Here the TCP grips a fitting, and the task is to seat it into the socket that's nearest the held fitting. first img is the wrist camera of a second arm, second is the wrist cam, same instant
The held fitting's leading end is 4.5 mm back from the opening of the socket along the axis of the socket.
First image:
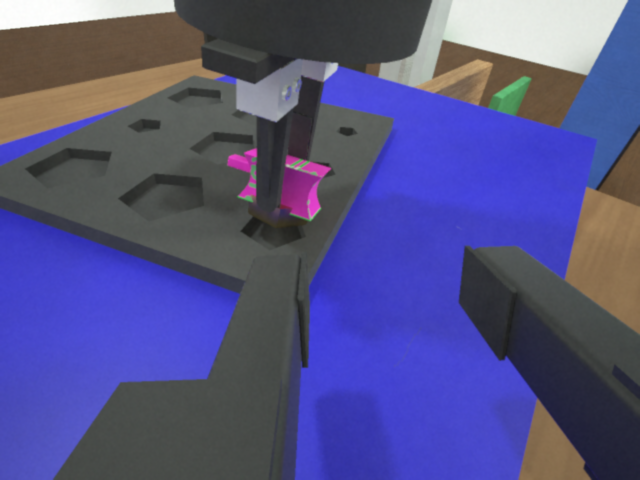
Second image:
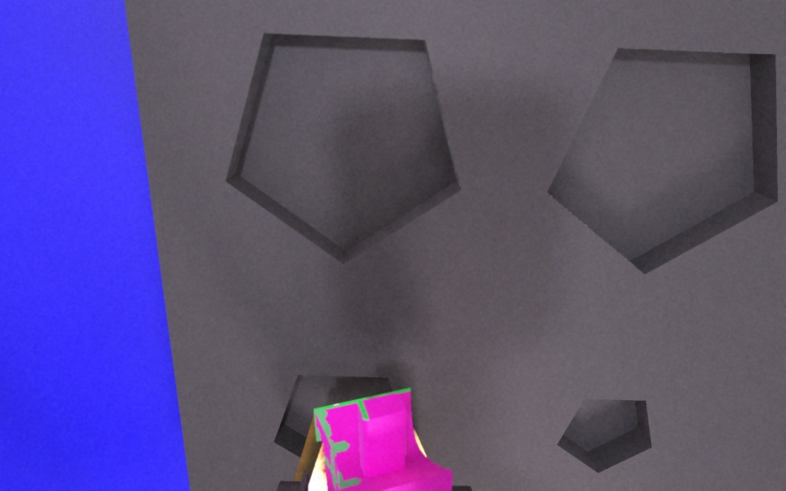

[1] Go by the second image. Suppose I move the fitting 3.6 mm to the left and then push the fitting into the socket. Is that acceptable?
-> Not yet. Tilt the fitting's rear end 18 degrees to the left and 2 degrees toward the viewer, pivoting on its leading end. Turn it 3 degrees clockwise, as seen from its rear end. Then make that move, and push it straight in.
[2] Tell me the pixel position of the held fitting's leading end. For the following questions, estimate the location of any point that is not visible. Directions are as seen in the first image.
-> (277, 215)
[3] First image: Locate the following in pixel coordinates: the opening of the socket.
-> (274, 227)
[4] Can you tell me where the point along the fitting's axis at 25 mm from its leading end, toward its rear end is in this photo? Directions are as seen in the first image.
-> (287, 166)
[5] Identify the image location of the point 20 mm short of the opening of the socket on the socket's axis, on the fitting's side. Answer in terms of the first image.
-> (274, 193)
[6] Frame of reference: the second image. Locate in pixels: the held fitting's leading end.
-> (357, 441)
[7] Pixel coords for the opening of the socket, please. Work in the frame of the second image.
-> (342, 426)
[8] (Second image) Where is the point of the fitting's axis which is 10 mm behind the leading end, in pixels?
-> (369, 477)
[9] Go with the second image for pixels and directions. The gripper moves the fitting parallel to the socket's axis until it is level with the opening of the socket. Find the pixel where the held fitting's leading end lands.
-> (358, 426)
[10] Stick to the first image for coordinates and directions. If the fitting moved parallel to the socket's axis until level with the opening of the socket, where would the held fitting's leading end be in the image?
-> (277, 223)
